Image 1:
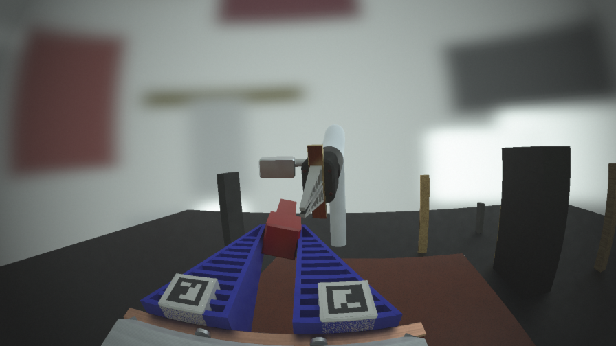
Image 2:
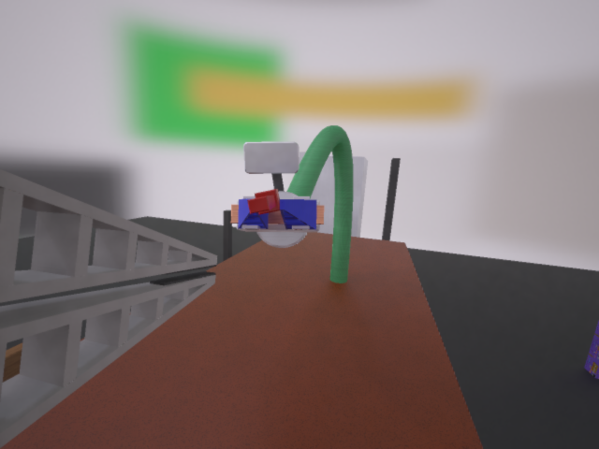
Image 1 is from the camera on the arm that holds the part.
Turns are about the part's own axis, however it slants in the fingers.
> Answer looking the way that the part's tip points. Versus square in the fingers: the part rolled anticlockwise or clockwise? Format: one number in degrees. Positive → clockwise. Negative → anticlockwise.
12
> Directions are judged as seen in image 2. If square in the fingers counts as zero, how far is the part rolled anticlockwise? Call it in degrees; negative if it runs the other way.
12
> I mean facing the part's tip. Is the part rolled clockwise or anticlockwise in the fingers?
Anticlockwise
